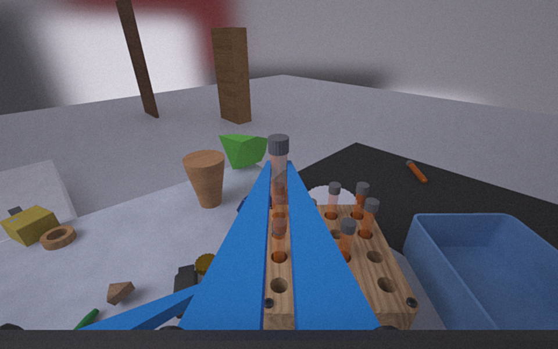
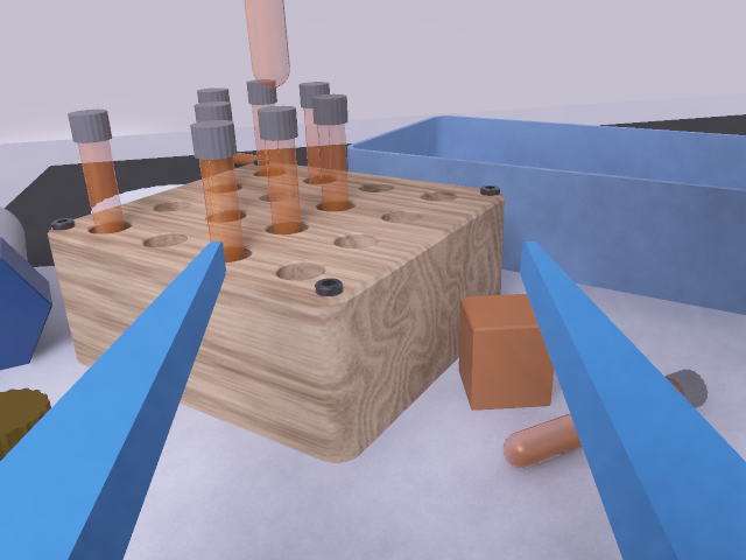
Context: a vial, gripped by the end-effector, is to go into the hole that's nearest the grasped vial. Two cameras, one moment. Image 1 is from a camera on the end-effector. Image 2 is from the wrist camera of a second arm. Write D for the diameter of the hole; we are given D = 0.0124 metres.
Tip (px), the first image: [280, 232]
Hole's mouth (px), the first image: [279, 284]
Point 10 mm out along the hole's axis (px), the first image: [279, 275]
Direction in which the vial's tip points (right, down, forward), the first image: [0.02, 0.87, 0.49]
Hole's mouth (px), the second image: [300, 270]
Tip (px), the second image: [273, 87]
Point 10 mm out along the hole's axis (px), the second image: [297, 232]
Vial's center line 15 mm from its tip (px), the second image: [265, 17]
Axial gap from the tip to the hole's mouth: 44.0 mm
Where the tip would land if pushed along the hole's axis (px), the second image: [289, 266]
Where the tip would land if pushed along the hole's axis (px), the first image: [280, 279]
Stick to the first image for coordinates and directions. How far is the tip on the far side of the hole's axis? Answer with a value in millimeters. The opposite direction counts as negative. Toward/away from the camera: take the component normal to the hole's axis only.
4.2
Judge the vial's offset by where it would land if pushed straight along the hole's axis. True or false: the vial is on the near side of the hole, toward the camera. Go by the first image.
False
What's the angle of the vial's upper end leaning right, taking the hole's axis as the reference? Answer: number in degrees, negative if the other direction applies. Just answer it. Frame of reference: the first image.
-1.1
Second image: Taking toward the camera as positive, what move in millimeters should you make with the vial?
3.2 mm
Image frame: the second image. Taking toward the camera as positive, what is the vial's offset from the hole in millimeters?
-3.2 mm
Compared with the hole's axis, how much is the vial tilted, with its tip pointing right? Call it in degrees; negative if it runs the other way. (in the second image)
1.0
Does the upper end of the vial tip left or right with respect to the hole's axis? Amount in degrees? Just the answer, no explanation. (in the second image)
Left, 1.0 deg
